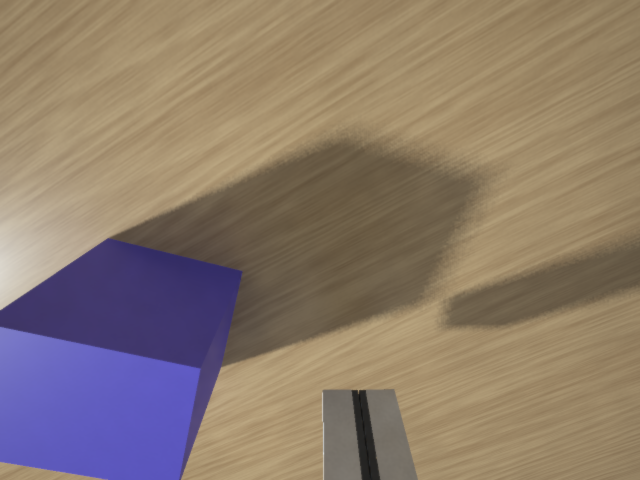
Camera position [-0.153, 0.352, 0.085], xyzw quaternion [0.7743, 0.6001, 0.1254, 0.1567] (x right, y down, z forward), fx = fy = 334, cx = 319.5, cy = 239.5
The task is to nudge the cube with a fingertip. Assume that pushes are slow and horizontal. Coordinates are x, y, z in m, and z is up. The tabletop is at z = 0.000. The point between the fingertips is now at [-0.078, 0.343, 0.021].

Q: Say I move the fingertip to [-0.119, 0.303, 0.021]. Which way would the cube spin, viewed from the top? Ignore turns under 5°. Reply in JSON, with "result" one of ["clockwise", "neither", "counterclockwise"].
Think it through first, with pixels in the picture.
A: The push goes from [357, 404] to [147, 310].
In the picture, it goes mostly left.
The center of mass is at [139, 352]. Projected to the push's height, it's at [134, 358].
The push's line passes above the center of mass.
Pushing left, above the center of mass, turns it counterclockwise.
Answer: {"result": "counterclockwise"}

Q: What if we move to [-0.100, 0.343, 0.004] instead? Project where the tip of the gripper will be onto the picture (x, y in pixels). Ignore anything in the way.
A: [334, 299]
